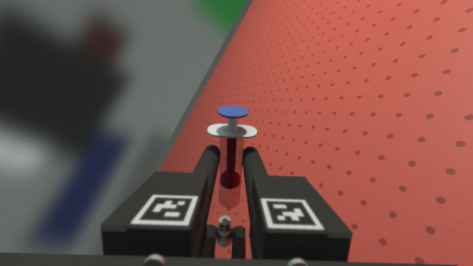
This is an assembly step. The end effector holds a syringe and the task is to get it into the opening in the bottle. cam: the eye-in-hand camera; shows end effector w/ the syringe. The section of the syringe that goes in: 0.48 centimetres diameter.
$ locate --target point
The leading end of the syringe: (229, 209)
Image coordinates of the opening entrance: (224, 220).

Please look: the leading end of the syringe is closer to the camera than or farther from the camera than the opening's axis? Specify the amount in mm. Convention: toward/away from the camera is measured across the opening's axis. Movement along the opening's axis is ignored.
closer, 4.5 mm

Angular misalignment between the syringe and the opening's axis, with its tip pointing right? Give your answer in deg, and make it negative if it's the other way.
0

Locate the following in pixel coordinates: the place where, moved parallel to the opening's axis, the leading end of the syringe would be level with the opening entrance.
(228, 224)

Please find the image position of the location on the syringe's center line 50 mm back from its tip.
(230, 164)
